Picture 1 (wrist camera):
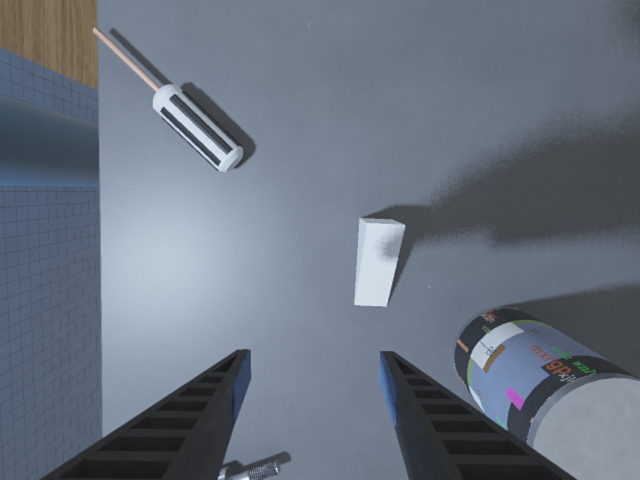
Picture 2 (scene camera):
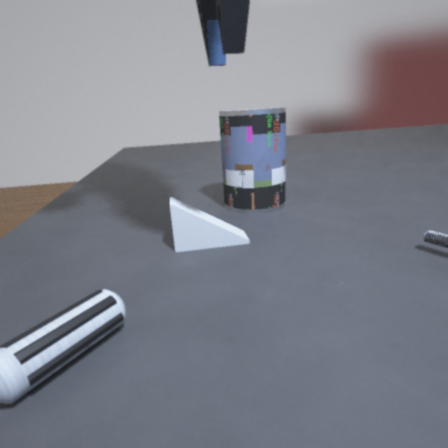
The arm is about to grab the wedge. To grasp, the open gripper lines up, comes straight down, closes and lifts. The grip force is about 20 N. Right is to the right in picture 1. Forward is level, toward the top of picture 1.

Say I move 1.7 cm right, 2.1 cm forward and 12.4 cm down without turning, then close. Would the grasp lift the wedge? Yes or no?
No
